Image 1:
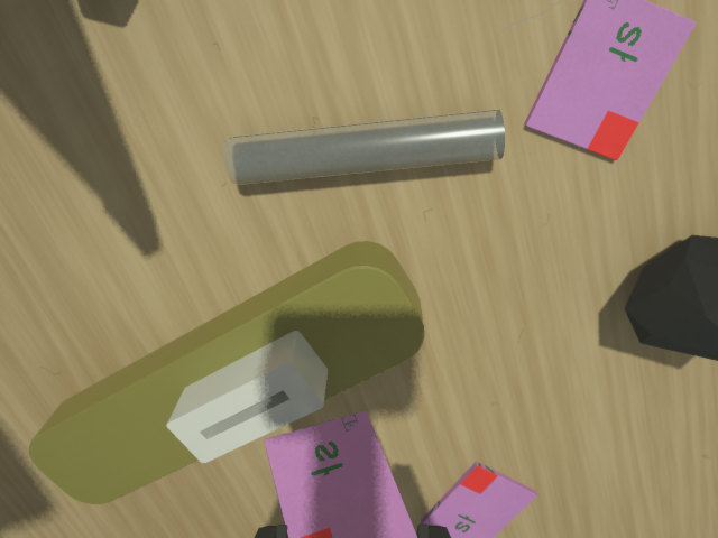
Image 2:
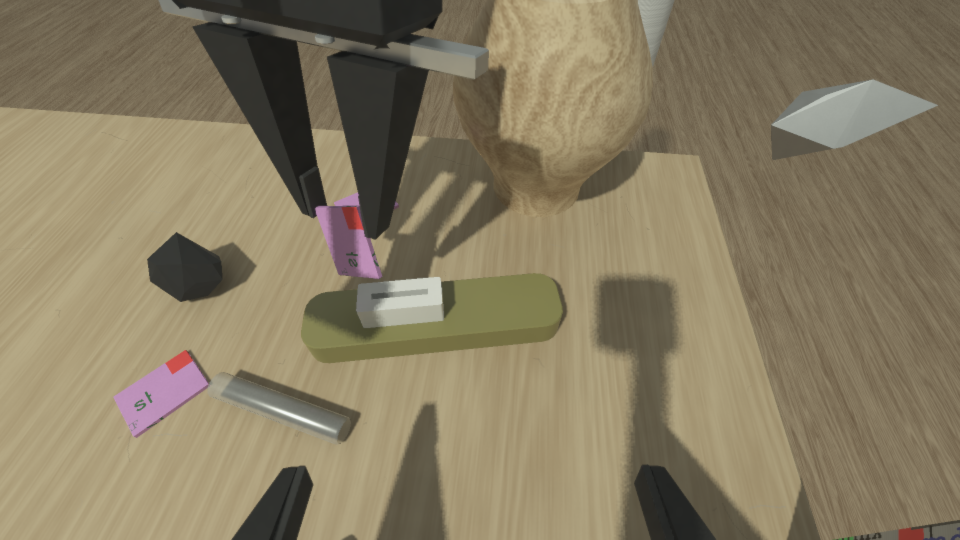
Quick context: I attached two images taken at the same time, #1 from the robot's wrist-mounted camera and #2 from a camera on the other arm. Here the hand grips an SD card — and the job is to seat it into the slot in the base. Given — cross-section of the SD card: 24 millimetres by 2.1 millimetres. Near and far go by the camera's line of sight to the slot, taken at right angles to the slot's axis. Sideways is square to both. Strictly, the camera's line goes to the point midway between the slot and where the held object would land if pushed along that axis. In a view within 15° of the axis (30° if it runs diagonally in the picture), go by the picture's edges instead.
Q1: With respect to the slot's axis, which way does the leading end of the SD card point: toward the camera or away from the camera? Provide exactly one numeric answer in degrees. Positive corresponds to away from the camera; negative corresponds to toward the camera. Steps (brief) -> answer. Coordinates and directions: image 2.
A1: If it were straight, the SD card would be seen about 39° from end-on
It's seen about 68° from end-on
Its rear end leans 68 - 39 = 29° away from the camera, so its leading end points toward the camera
Answer: -29
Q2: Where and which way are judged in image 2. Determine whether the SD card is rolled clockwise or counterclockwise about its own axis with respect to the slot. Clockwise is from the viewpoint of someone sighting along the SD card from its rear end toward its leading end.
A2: Clockwise
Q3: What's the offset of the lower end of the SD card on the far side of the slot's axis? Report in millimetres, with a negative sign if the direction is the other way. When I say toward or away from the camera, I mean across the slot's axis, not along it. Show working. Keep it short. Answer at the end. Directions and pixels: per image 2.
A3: Image 2: leading end at [359, 276], slot at [399, 294]
Image 1: leading end at [316, 426], slot at [243, 415]
Let g be the gap along the axis, d the offset away from image 2's camera, and s the offset to the right in image 2
s ≈ -13.7 mm
In image 2 it looks 12.0 mm out along the axis: 0.57 g + 0.82 d + 0.05 s = 12.0
In image 1 it looks 16.3 mm across the axis (right is positive): 0.91 d - 0.42 s = 16.3
Solving: g = 5.6 mm, d = 11.6 mm
Answer: 11.6
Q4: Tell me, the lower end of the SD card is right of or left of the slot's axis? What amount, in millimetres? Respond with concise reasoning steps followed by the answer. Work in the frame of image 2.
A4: Leading end at [359, 276], slot at [399, 294]
Gap along the axis ≈ 5.5 mm
Pushed straight in, it lands at [362, 283]
Its miss has a component of 31.9 px left
Scale that way ≈ 2.32 px/mm
Offset = 31.9 / 2.32 = 13.8 mm
Answer: Left, 13.8 mm
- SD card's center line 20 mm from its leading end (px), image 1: [344, 511]
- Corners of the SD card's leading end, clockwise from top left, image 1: [263, 439], [366, 409], [365, 414], [264, 443]
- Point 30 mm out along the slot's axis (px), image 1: [210, 522]
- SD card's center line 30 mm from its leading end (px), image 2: [337, 211]
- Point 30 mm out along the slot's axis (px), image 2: [388, 250]
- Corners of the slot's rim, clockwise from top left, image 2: [371, 293], [427, 288], [428, 294], [370, 299]
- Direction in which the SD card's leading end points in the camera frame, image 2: [0.18, 0.89, 0.42]
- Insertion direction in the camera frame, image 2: [0.00, 0.61, 0.79]
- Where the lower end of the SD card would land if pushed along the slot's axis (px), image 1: [318, 410]
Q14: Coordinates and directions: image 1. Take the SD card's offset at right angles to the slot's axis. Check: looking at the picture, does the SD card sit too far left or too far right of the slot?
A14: Too far right
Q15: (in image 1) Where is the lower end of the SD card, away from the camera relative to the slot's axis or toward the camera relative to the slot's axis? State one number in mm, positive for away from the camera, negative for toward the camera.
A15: -6.1
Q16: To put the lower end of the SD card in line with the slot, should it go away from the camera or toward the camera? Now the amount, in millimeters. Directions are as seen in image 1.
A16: Away, 6.1 mm
